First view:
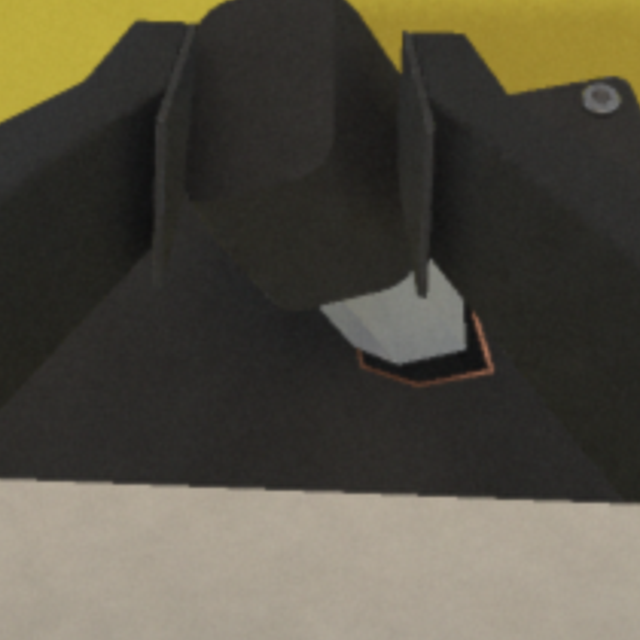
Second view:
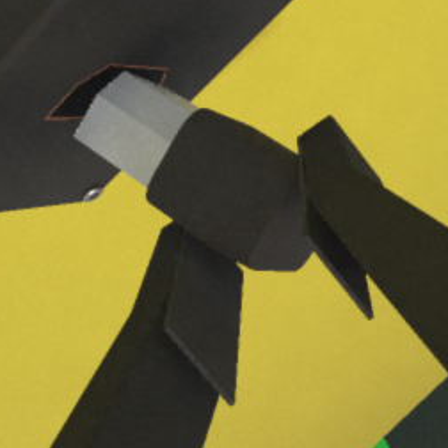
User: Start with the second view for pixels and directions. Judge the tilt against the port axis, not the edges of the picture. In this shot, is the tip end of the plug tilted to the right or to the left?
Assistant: It's tilted to the left.
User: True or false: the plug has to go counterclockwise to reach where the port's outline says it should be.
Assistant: True.
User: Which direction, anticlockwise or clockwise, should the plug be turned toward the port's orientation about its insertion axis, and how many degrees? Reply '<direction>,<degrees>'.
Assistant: anticlockwise,11
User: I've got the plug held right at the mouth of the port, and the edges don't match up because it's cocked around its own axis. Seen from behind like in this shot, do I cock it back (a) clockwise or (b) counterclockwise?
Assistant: b
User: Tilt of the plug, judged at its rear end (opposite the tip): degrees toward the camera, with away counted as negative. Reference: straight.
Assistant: 11°
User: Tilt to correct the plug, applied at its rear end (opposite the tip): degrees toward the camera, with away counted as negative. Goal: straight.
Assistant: -11°
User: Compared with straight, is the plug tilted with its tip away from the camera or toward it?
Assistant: It's tilted with its tip away from the camera.
